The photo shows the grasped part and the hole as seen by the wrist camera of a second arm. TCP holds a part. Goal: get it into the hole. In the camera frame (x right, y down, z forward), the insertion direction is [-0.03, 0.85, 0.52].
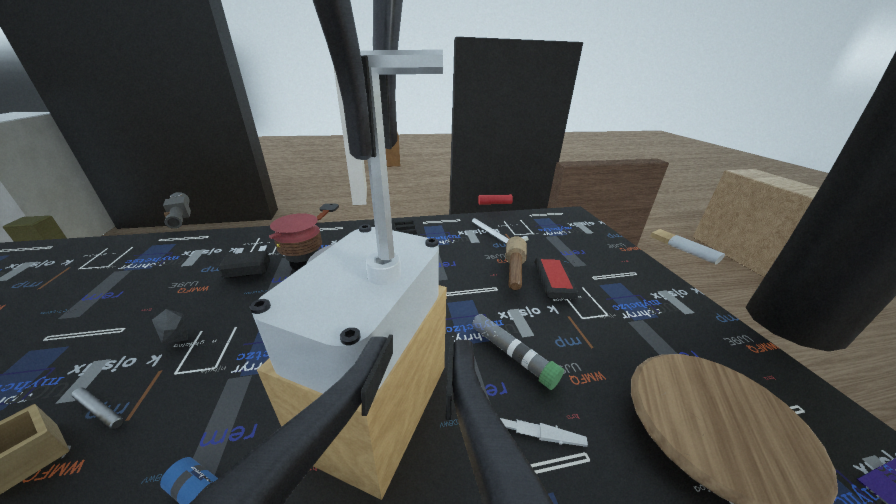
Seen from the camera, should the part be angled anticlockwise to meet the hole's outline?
No

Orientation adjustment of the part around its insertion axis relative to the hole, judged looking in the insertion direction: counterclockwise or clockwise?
clockwise

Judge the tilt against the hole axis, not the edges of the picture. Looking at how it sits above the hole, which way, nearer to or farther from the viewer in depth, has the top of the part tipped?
Away from the viewer

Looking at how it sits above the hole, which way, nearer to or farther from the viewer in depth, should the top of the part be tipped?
Toward the viewer

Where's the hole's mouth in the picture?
(382, 259)

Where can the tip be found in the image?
(386, 257)

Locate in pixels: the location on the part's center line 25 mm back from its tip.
(380, 200)

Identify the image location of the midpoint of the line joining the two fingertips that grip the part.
(375, 151)

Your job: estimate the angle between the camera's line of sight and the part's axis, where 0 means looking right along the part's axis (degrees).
64.8°

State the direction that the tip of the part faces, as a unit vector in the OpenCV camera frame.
[0.01, 0.91, 0.42]

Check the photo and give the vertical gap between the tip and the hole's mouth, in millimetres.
1 mm

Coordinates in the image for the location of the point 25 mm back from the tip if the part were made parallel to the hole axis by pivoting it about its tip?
(381, 203)

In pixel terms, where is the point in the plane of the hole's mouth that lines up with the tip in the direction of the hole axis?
(386, 260)

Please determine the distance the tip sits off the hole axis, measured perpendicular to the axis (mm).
2 mm
